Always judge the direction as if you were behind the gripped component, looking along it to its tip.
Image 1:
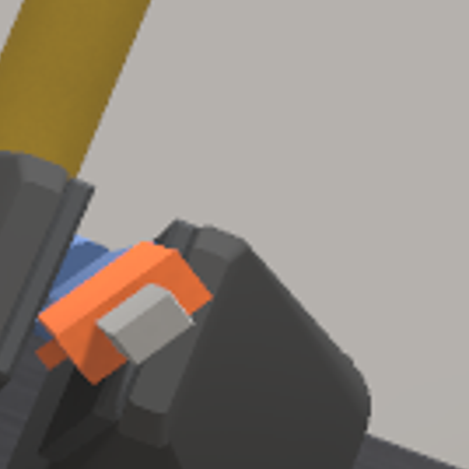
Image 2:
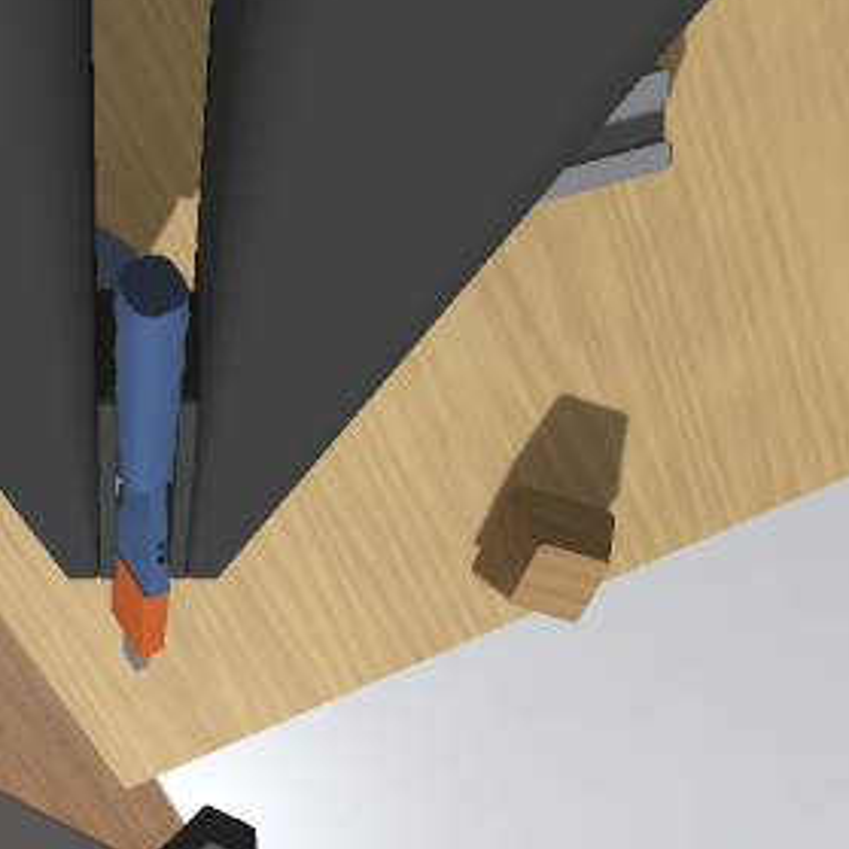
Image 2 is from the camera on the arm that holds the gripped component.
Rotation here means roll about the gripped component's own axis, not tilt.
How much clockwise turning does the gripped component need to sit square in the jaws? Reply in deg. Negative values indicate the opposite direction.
30
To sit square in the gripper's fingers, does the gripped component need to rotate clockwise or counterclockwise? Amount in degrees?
clockwise, 30°
